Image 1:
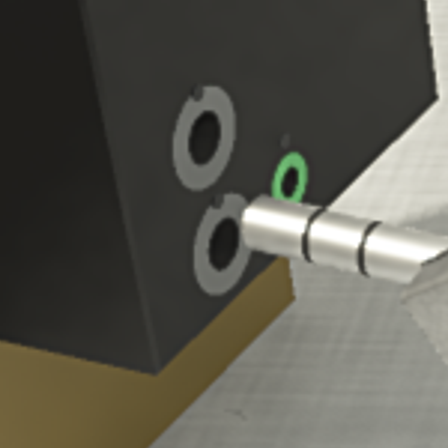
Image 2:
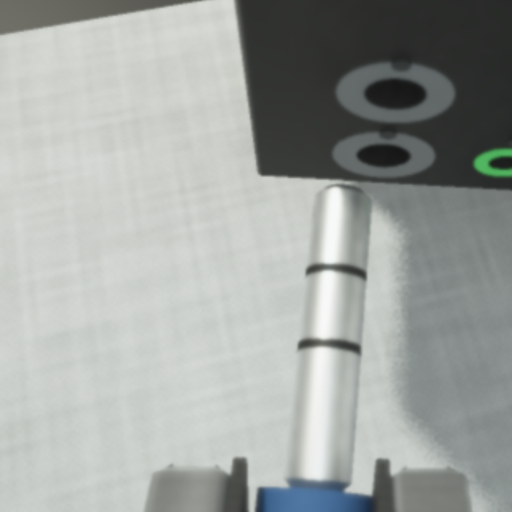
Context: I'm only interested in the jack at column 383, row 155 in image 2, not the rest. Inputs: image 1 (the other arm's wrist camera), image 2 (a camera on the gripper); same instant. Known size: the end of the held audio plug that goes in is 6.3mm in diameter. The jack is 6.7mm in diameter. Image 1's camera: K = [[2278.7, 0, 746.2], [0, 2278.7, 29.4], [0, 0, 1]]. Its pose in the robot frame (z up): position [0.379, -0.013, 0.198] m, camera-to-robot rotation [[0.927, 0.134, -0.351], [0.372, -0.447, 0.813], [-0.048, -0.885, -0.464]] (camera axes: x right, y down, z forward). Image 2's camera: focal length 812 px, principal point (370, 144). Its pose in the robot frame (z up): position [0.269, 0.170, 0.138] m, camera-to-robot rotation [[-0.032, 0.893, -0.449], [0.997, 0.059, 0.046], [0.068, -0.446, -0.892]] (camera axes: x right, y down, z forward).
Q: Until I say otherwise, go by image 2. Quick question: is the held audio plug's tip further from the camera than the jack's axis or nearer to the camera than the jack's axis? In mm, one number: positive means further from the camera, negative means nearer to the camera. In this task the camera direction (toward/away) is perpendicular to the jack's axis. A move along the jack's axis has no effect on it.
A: -8.1
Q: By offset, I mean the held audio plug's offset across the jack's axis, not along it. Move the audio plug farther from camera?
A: Yes
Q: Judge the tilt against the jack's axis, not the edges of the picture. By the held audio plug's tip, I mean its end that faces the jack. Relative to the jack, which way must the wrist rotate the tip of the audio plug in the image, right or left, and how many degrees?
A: Left, 2 degrees
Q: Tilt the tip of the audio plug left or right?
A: Left
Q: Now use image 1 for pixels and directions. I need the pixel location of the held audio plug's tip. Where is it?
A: (252, 220)
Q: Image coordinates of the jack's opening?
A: (223, 243)
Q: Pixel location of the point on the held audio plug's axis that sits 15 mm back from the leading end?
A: (361, 245)
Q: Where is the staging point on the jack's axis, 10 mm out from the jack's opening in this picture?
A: (294, 257)
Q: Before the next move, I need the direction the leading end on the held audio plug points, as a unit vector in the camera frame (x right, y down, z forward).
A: [-0.91, -0.16, 0.37]
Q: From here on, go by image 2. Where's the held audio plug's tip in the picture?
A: (343, 192)
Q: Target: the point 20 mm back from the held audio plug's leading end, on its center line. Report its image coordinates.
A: (326, 381)
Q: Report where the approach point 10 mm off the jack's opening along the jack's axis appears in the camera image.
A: (381, 233)
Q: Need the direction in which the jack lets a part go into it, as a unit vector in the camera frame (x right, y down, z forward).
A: [0.03, -0.89, 0.45]
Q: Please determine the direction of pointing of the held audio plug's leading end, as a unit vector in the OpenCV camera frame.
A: [0.07, -0.90, 0.44]
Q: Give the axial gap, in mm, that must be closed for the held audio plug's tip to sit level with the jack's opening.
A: 8.5 mm
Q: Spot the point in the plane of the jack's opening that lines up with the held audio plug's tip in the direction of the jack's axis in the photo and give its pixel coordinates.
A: (347, 122)
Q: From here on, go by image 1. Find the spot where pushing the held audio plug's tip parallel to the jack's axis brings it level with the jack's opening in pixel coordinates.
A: (191, 209)
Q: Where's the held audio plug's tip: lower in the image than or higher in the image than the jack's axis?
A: higher
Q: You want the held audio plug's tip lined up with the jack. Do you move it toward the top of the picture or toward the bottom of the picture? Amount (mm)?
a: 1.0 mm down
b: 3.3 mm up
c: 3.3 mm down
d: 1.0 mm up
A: c
